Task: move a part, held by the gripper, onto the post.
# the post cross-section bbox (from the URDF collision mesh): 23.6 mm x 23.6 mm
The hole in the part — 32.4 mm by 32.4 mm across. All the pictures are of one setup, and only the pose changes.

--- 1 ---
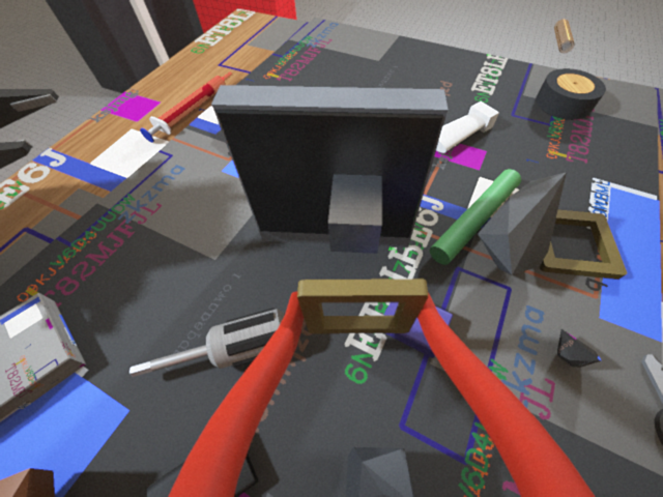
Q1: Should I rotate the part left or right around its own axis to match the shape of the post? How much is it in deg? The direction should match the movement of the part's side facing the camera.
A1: 0.0°

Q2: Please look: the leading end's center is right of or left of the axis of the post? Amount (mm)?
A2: 4 mm right

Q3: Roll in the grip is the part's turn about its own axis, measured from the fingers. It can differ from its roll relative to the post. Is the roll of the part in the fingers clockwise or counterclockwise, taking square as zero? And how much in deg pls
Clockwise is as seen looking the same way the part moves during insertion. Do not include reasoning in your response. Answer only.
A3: 0.0°

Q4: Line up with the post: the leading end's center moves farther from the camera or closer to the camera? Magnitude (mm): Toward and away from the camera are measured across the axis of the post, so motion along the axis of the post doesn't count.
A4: 2 mm closer
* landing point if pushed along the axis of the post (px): [362, 241]

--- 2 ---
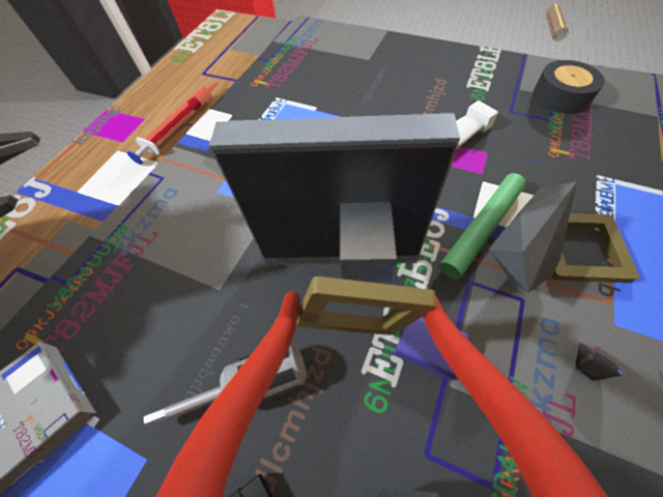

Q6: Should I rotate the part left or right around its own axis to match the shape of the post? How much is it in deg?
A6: 15.4° left

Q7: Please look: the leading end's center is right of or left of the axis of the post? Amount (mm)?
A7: 4 mm left

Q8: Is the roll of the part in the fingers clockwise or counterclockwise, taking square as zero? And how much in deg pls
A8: 14.3° clockwise

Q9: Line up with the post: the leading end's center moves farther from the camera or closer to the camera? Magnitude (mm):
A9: 3 mm farther
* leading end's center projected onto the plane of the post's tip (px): [358, 269]

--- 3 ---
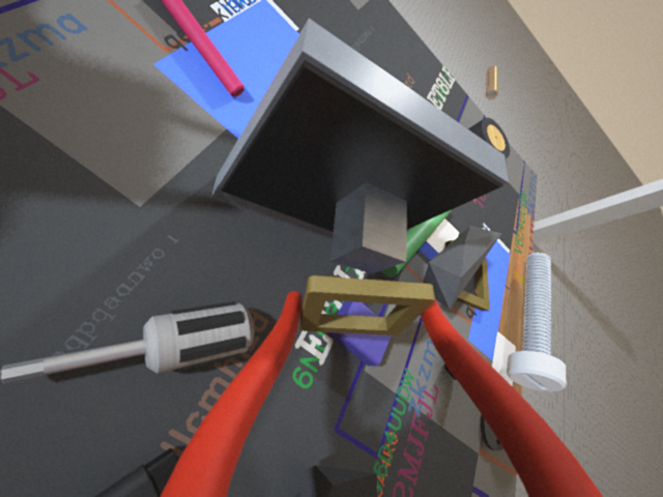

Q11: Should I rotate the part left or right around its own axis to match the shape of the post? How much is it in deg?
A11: 24.6° right

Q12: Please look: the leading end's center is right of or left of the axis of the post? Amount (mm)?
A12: 2 mm left

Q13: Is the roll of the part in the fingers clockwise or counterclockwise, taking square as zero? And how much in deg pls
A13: 10.5° clockwise

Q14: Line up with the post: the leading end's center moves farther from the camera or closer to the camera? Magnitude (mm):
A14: 2 mm closer
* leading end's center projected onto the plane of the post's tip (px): [362, 262]

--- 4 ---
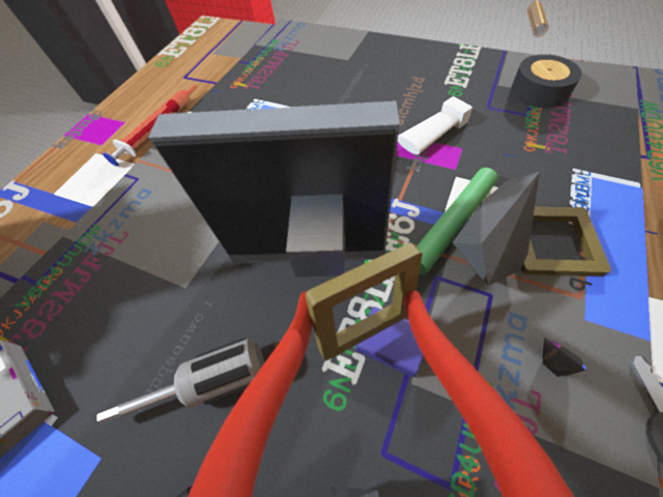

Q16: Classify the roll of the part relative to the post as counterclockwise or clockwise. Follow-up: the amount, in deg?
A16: 2.4° clockwise

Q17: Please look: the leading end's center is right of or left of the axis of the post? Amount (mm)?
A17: 19 mm right

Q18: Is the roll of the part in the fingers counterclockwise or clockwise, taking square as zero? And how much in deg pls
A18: 3.0° counterclockwise

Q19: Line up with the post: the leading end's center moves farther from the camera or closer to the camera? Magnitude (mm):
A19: 1 mm closer
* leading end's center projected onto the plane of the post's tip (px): [360, 265]

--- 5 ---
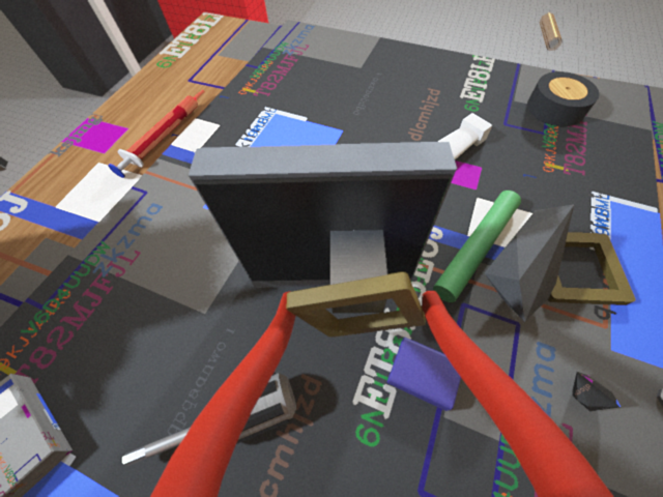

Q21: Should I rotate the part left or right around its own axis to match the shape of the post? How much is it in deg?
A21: 18.9° right

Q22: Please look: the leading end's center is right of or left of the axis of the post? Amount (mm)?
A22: 1 mm right

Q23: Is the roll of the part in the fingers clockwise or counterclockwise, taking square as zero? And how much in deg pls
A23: 18.9° counterclockwise

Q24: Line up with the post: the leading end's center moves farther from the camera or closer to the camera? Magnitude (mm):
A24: 3 mm farther
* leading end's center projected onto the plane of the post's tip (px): [360, 300]

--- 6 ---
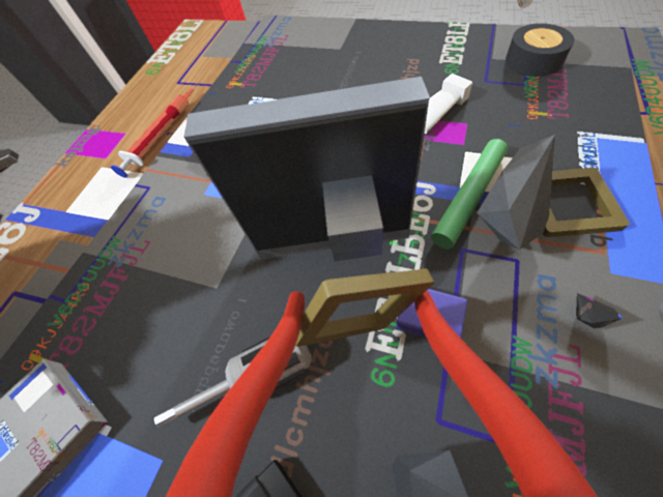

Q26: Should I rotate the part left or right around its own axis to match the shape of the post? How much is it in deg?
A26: 26.4° left

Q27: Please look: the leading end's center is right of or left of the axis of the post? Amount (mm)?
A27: 4 mm left

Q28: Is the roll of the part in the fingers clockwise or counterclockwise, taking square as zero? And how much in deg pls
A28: 21.6° clockwise

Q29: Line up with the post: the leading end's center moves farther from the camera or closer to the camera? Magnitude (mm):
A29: 3 mm closer
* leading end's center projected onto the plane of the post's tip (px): [349, 249]

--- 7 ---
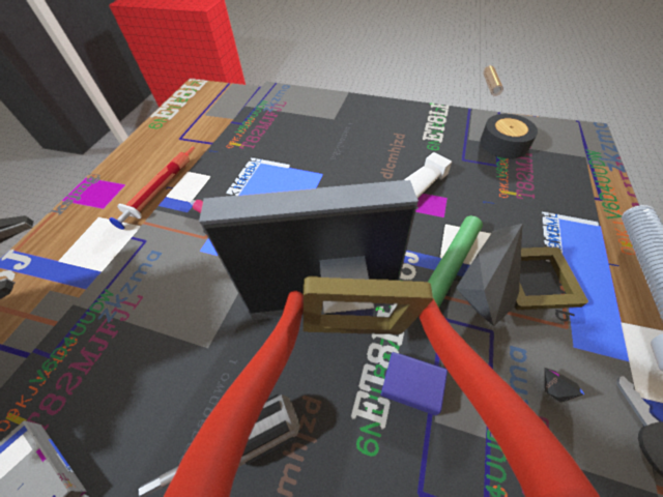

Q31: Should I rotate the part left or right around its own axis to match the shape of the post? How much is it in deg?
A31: 6.9° left

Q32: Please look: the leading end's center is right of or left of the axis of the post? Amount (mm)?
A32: 6 mm right

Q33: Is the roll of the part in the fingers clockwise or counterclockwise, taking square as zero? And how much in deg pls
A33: 6.9° clockwise

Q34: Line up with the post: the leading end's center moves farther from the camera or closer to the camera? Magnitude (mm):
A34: 28 mm farther
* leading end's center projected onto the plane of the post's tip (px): [358, 292]

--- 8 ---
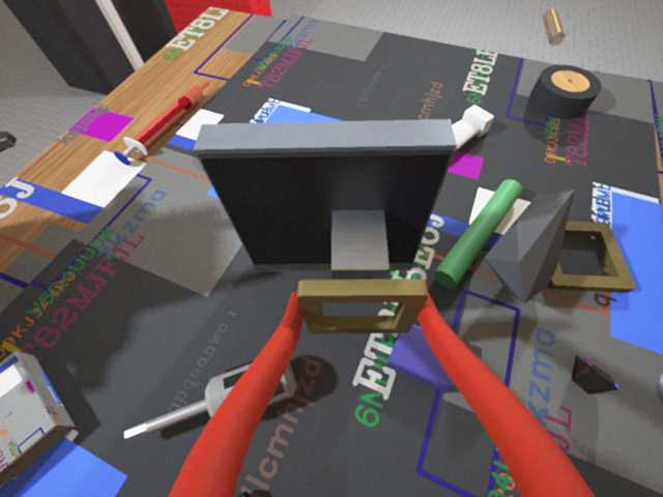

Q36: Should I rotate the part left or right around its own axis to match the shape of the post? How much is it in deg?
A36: 0.0°

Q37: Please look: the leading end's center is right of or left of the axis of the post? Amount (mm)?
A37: 0 mm

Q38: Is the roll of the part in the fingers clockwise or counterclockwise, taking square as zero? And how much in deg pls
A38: 0.0°

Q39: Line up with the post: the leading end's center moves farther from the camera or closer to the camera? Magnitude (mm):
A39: 0 mm
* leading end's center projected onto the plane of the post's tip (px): [359, 281]
